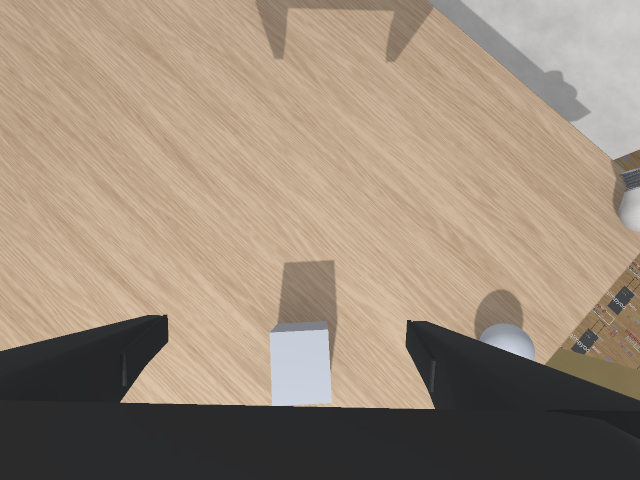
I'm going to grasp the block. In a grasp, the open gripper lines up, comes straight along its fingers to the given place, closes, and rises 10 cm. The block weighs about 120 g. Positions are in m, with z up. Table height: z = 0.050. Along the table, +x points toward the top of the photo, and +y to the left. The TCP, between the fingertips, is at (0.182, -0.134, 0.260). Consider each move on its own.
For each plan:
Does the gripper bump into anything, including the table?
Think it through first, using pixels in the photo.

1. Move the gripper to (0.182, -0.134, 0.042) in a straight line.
Path of the gripper's tip: (287, 330) to (305, 298)
Height above the table: 0.210 m to -0.008 m
After 0.209 m, a finger hits the table at (352, 304).
Answer: Yes.

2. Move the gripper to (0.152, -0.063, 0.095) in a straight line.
Path of the gripper's tip: (287, 330) to (212, 340)
Height above the table: 0.210 m to 0.045 m
After 0.169 m, a finger hits the block at (271, 347).
Answer: Yes.

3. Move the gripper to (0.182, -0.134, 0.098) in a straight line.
Path of the gripper's tip: (287, 330) to (303, 302)
Height above the table: 0.210 m to 0.048 m
Nothing is in the way.
Answer: No.

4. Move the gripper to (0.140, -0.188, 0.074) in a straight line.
Path of the gripper's tip: (287, 330) to (369, 351)
Height above the table: 0.210 m to 0.024 m
After 0.163 m, a finger hits the block at (305, 354).
Answer: Yes.
